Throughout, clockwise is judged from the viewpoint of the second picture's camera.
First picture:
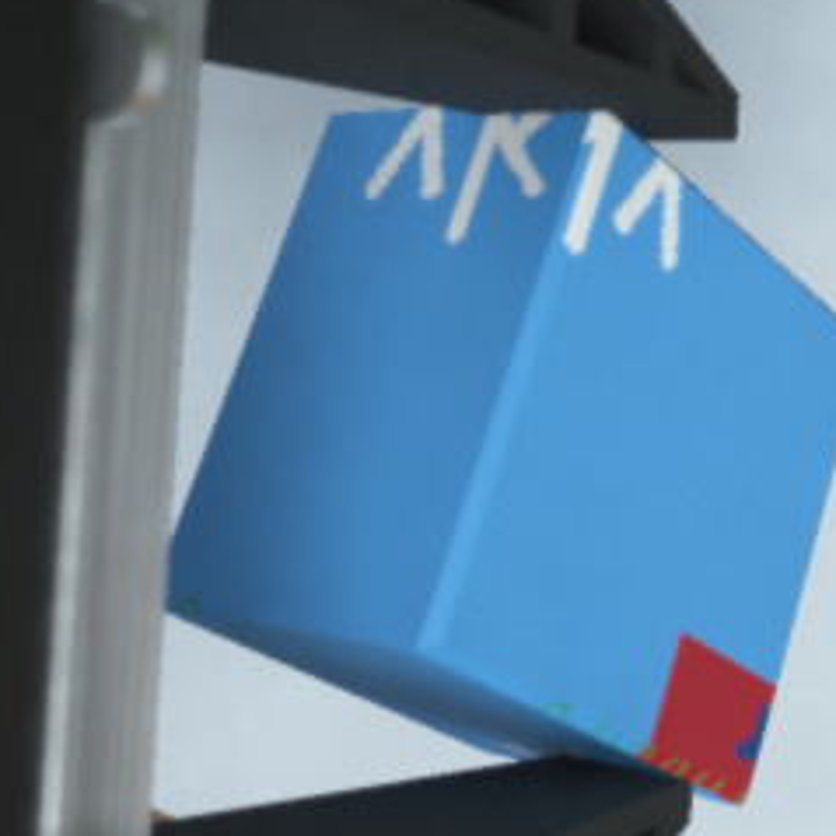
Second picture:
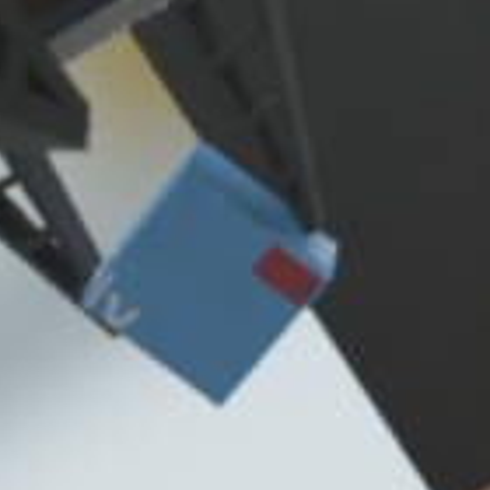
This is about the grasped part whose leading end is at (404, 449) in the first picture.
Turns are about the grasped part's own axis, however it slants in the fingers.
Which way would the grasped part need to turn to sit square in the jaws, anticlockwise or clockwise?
Clockwise

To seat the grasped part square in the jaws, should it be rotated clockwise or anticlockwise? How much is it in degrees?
Clockwise, 22°
